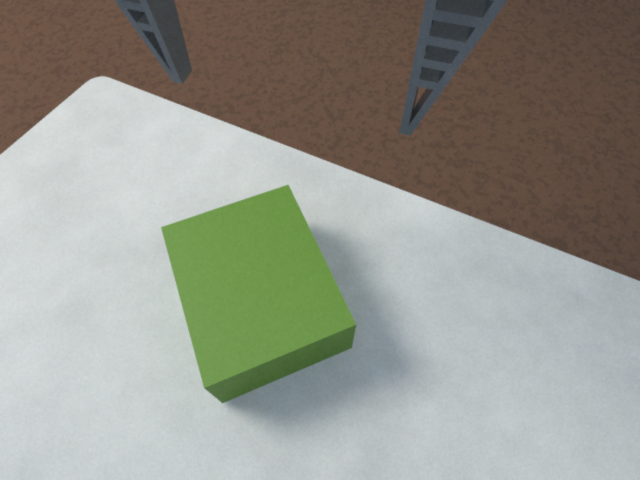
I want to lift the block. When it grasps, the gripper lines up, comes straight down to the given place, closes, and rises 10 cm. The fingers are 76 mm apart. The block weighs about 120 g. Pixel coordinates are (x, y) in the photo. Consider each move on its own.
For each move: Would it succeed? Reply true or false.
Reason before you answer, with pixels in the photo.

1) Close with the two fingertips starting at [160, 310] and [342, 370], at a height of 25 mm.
Way in: clear.
The fingers overlap it by 6 mm from their tips.
They meet a corner or a slope.
That's too steep for friction to hold.
Answer: false

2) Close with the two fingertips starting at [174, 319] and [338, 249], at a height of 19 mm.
Way in: clear.
The fingers overlap it by 12 mm from their tips.
Width at the pads: 59 mm
Once gripped, the pads press on it head-on.
Weight: about 120 g
Center of mass: [257, 288], 0 mm horizontally from the middle of where it's gripped
The pads can hold that.
Answer: true

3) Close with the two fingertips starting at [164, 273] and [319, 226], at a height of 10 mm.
Way in: clear.
The fingers overlap it by 21 mm from their tips.
Width at the pads: 59 mm
Once gripped, the pads press on it head-on.
Weight: about 120 g
Center of mass: [257, 288], 24 mm horizontally from the middle of where it's gripped
The pads can hold that.
Answer: true
